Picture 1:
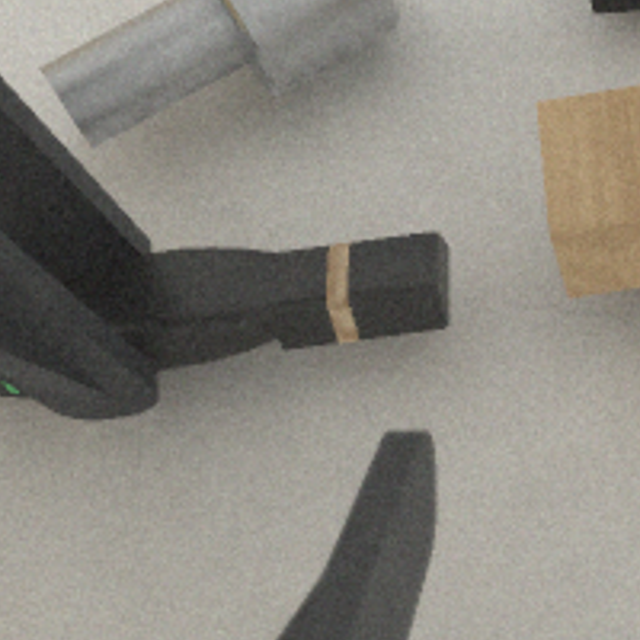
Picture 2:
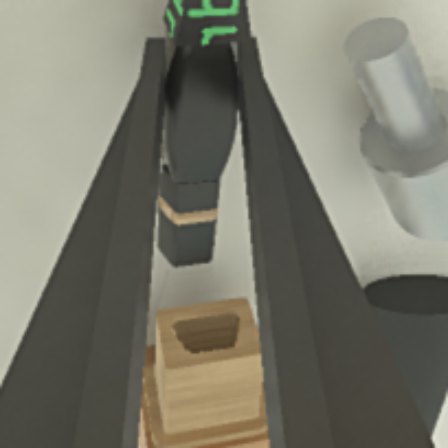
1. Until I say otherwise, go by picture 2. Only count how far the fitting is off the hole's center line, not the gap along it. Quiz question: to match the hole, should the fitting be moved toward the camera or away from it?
Toward it
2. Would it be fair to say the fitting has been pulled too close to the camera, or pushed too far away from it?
pushed
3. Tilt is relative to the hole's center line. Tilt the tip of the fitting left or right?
Right
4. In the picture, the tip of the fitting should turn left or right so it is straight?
right
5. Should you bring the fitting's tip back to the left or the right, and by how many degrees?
The right, 2°
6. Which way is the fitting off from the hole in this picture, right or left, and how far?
Left, 4.0 mm
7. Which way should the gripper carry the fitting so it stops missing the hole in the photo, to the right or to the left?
It should carry it to the right.
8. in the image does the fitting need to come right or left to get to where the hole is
right
